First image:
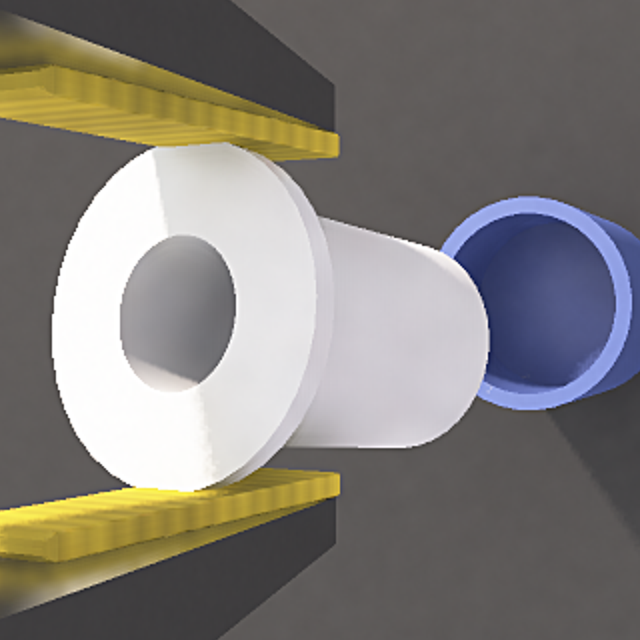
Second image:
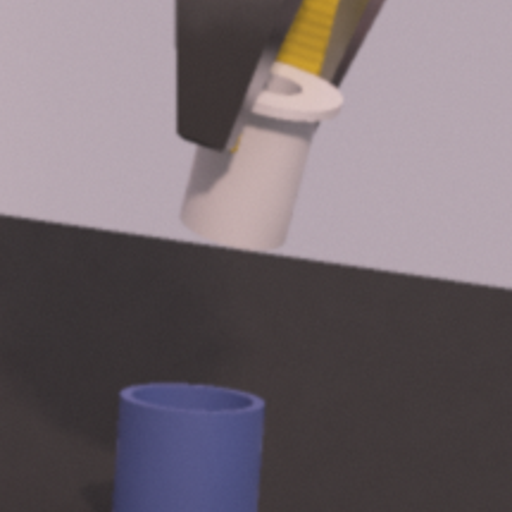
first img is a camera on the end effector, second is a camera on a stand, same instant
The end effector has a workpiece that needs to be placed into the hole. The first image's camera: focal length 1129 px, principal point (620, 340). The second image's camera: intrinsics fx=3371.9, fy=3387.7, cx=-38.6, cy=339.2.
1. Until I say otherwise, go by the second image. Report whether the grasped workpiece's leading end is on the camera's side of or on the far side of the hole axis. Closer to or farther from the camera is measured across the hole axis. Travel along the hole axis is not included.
Far side
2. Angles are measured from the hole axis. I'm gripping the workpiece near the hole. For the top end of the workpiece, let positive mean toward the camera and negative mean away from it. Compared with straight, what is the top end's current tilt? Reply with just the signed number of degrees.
12
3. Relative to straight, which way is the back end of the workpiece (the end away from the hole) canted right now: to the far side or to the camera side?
Camera side
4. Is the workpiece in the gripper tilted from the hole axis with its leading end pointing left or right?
Left
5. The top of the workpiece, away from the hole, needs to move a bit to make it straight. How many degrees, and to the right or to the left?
10° to the left
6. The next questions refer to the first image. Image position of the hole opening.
(527, 303)
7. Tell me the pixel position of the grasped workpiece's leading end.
(402, 345)
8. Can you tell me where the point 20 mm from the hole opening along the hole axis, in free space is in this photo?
(476, 301)
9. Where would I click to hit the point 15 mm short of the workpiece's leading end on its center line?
(300, 331)
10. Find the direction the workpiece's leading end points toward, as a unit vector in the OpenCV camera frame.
[0.43, 0.09, 0.90]
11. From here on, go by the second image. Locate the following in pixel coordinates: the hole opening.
(192, 398)
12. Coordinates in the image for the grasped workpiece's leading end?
(232, 227)
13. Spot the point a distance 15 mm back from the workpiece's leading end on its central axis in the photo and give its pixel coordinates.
(251, 153)
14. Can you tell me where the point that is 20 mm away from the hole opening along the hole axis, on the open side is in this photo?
(199, 293)
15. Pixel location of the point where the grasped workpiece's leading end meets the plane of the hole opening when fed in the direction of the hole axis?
(220, 397)
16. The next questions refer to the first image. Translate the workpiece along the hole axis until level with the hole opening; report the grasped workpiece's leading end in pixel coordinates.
(500, 339)
